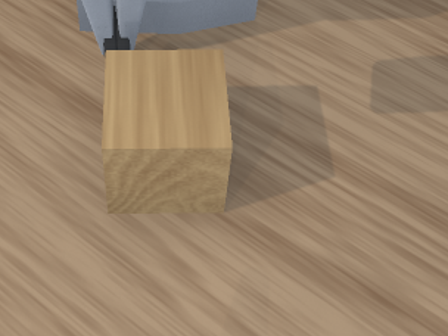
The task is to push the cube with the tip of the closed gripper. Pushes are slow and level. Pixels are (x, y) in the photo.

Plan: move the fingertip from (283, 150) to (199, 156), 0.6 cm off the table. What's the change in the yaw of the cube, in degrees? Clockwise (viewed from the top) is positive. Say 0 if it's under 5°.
0
